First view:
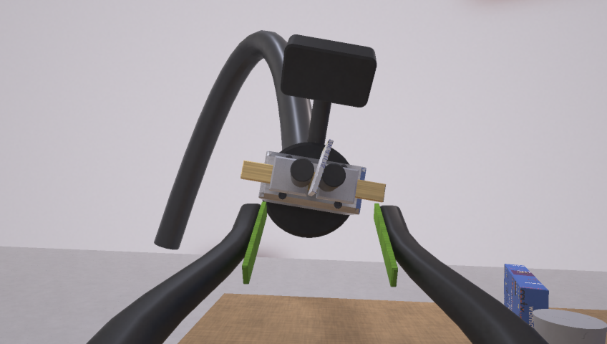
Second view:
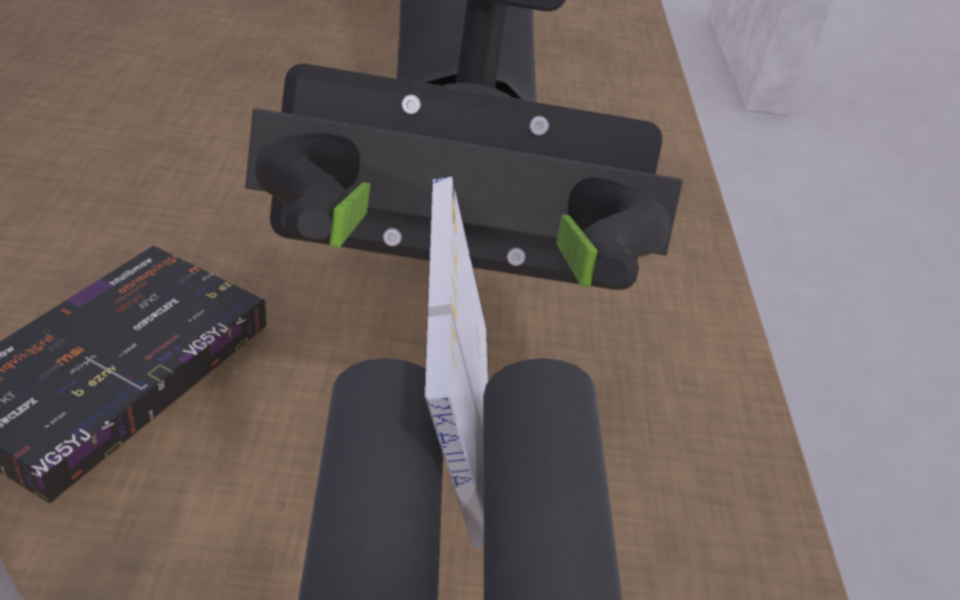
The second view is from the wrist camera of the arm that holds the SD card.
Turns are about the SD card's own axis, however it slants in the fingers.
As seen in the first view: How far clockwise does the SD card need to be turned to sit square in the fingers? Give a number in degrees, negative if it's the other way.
-9

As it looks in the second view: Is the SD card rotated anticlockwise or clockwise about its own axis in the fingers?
Anticlockwise

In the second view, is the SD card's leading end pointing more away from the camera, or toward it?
Away
